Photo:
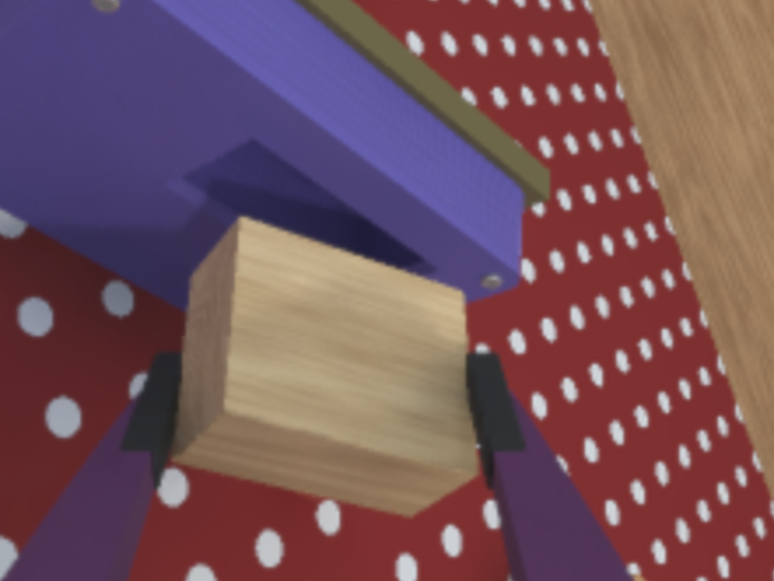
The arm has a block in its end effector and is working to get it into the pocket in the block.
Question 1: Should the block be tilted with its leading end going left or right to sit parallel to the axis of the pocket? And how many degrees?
7° right
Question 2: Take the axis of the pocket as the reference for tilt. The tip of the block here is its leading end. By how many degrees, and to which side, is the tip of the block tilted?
7° to the left
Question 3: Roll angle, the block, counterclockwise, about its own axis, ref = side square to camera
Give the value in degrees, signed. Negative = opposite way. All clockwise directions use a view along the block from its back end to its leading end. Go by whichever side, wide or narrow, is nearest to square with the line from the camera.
-29
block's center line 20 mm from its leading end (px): (327, 378)
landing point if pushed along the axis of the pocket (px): (337, 228)
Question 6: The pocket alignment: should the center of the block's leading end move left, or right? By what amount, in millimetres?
6.0 mm left
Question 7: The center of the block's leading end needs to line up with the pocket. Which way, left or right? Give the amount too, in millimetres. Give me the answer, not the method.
6.0 mm left
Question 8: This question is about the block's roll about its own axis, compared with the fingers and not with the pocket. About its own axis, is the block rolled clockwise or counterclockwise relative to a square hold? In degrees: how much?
30° clockwise
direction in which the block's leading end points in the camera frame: [0.00, -0.77, 0.64]
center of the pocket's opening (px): (305, 228)
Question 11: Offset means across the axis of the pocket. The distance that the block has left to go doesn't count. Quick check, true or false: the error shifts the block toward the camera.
True
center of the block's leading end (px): (328, 281)
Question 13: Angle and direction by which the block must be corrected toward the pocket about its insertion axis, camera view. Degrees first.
16° clockwise
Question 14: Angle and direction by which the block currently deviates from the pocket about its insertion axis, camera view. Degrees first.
16° counterclockwise
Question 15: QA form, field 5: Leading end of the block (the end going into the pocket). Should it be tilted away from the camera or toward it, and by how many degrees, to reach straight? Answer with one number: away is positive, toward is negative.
-5°
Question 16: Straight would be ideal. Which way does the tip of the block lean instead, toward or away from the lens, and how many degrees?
Away from the lens, 5°
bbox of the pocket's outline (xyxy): [178, 147, 426, 295]
